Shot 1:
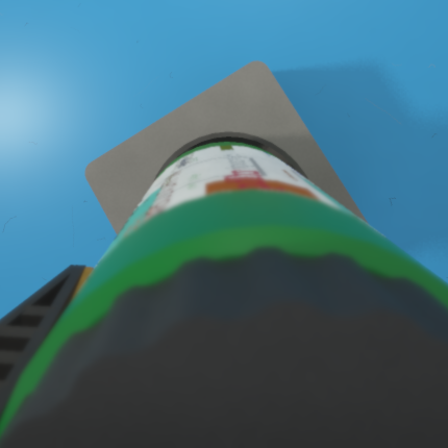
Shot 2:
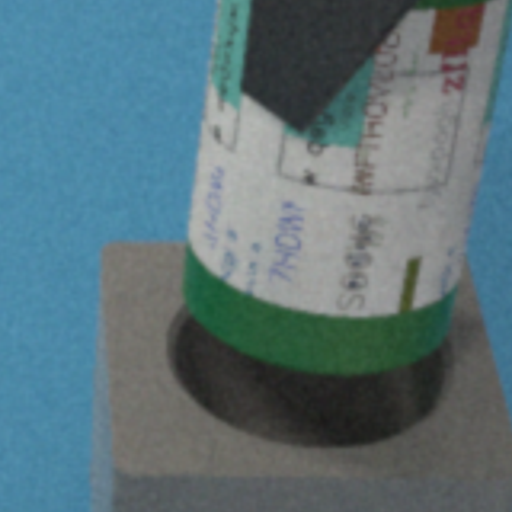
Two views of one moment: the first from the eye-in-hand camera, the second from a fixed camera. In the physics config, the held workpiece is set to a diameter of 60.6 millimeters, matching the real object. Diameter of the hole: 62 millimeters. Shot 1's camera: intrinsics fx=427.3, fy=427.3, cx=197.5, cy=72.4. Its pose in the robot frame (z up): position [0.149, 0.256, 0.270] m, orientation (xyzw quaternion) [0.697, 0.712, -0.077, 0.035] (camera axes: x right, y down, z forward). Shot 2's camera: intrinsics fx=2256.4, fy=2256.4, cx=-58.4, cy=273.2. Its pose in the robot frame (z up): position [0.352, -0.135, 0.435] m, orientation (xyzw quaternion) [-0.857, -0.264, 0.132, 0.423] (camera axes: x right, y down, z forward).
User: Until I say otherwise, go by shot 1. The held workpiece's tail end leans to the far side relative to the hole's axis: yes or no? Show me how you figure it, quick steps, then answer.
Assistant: Leading end at (227, 229)
50 mm back along its center line: (238, 292)
If it were straight, that would be at (208, 294)
The difference has a component of 11.7 px to the near side
At about 4.36 px/mm, that's 11.7 / 4.36 = 2.7 mm
Its tail end leans asin(2.7 / 50) = 3° that way, so its leading end points to the far side
Final answer: no

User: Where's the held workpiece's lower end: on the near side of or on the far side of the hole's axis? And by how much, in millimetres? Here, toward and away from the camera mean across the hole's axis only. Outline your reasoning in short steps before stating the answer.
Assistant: Shot 1: leading end at (227, 229), hole at (230, 219)
Shot 2: leading end at (313, 307), hole at (309, 352)
Let g be the gap along the axis, d the offset away from shot 1's camera, and s the offset to the right in shot 1
s ≈ -0.1 mm
In shot 1 it looks 3.4 mm out along the axis: 0.28 g + 0.96 d = 3.4
In shot 2 it looks 10.4 mm out along the axis: 0.78 g - 0.38 d + 0.49 s = 10.4
Solving: g = 13.2 mm, d = -0.3 mm
Final answer: near side, 0.3 mm

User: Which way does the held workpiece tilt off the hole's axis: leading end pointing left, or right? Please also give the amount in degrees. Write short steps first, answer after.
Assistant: Leading end at (227, 229)
50 mm back along its center line: (238, 292)
If it were straight, that would be at (208, 294)
The difference has a component of 28.0 px right
At about 4.43 px/mm, that's 28.0 / 4.43 = 6.3 mm
Its tail end leans asin(6.3 / 50) = 7° that way, so its leading end points left
Final answer: left, 7 degrees
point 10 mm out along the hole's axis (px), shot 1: (228, 227)
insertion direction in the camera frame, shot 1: [0.16, 0.06, 0.99]
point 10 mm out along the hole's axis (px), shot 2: (313, 318)
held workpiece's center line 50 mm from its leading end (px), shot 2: (347, 108)
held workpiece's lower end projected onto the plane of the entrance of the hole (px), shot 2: (308, 352)
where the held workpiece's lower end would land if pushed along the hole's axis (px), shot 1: (230, 218)
